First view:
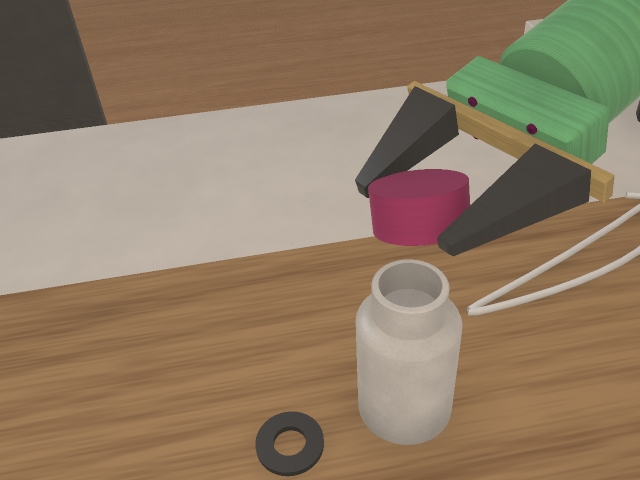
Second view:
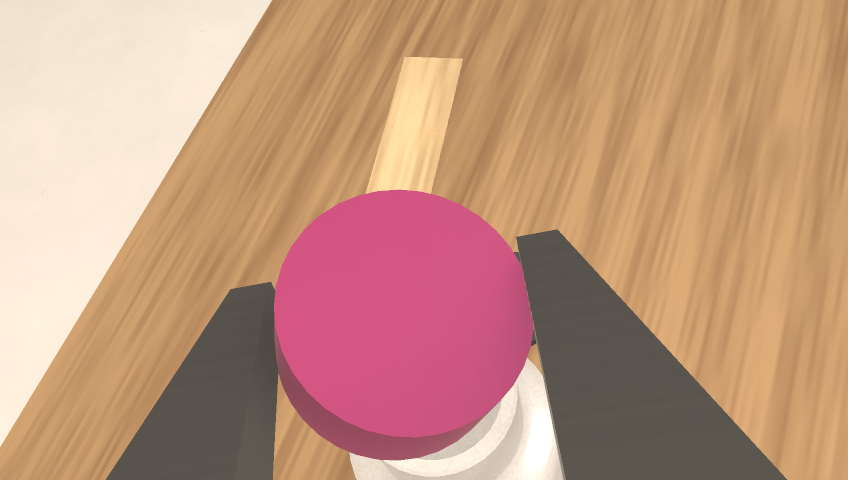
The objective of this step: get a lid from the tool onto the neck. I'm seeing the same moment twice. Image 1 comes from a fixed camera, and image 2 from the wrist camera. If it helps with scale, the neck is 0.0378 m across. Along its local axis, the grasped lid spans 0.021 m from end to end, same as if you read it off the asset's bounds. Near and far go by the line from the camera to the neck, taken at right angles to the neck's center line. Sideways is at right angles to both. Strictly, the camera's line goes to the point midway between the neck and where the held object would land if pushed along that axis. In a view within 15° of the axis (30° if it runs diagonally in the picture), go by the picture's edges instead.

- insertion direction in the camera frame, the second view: [0.18, 0.51, 0.84]
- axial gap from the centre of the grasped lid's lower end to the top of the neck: 35.8 mm
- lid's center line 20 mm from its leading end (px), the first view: (417,185)
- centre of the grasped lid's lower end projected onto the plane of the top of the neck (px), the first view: (418,284)
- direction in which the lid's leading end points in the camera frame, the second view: [-0.16, 0.42, 0.90]
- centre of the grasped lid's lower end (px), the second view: (391,343)
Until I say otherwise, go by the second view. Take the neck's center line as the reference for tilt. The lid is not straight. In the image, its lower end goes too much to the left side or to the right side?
left
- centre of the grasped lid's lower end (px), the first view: (421,227)
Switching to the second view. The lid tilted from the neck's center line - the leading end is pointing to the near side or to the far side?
far side
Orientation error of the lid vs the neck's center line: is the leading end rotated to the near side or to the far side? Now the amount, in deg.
far side, 14°
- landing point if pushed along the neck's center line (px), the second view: (424,406)
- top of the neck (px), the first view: (410,284)
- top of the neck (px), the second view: (434,392)
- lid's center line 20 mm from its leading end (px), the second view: (406,307)
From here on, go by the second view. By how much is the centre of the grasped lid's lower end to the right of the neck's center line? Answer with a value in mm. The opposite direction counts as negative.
-3.4
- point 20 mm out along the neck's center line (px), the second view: (418,359)
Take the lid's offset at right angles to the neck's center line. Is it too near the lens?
Yes
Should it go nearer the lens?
No
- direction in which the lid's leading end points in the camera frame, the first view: [0.13, 0.93, 0.35]
